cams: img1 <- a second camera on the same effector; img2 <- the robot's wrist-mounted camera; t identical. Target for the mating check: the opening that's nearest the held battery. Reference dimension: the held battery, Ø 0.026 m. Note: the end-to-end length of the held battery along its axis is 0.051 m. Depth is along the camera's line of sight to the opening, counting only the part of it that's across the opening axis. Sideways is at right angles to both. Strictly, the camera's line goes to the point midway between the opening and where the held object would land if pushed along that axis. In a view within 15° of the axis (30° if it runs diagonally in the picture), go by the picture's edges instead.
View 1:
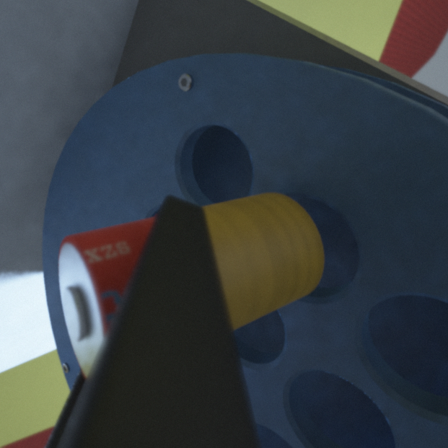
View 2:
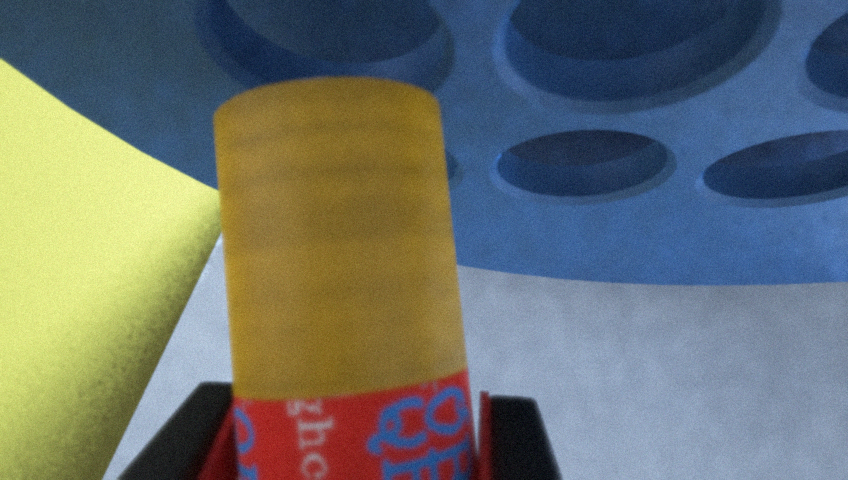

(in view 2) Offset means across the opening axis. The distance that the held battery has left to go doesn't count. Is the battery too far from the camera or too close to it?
Too far from the camera, by 4.0 mm.
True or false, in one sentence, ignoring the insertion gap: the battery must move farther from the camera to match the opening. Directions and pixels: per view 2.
False, it must not move farther from the camera.
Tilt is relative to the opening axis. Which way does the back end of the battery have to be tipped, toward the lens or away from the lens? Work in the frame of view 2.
Toward the lens
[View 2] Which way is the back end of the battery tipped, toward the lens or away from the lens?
Away from the lens
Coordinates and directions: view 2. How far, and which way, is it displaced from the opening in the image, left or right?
1.0 mm right
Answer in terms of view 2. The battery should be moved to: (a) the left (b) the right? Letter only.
a
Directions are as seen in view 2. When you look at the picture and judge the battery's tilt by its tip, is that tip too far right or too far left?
The tip is too far left.
